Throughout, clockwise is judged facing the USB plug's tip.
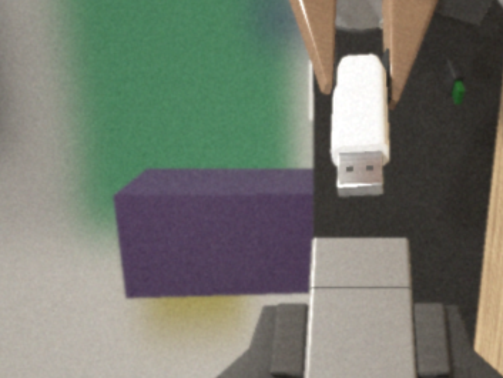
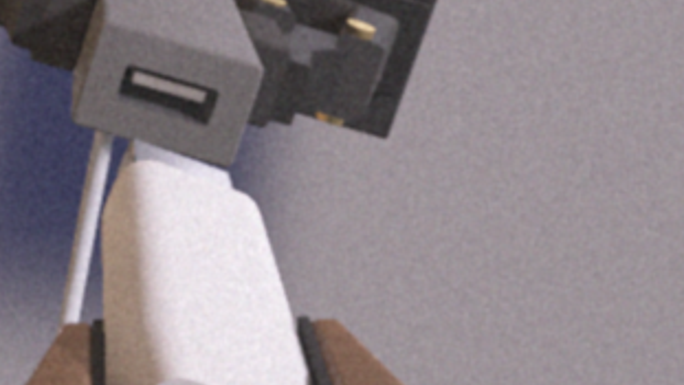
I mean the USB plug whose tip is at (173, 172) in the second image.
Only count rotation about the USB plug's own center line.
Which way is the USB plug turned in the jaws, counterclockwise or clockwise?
counterclockwise

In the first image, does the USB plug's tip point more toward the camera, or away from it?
toward

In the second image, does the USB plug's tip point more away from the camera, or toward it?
away
